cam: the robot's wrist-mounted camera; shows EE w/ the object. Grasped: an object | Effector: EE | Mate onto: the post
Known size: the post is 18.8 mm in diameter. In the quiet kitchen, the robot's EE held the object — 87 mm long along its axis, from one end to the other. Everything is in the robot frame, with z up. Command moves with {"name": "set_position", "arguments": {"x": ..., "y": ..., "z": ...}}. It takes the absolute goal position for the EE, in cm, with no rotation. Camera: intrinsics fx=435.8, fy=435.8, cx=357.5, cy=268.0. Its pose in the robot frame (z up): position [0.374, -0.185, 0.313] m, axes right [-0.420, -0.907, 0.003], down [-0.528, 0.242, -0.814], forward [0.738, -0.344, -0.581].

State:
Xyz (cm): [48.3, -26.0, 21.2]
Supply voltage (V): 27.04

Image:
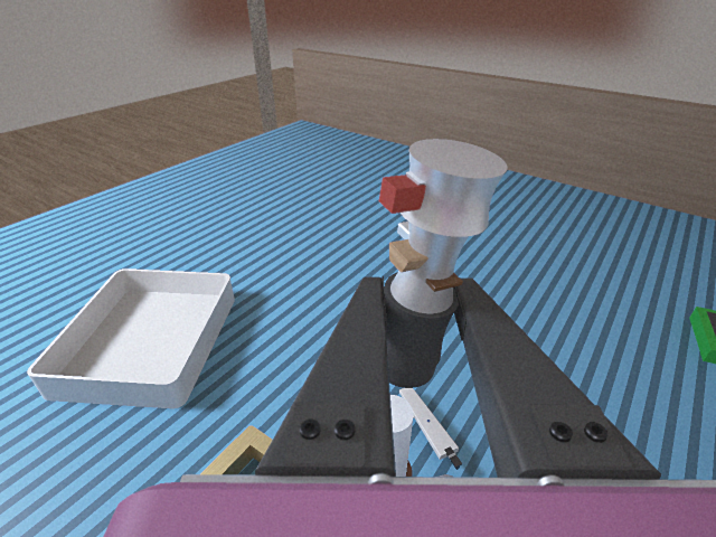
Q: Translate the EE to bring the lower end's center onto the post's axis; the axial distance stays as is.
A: {"name": "set_position", "arguments": {"x": 47.9, "y": -25.4, "z": 21.2}}
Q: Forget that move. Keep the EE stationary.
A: {"name": "set_position", "arguments": {"x": 48.3, "y": -26.0, "z": 21.2}}
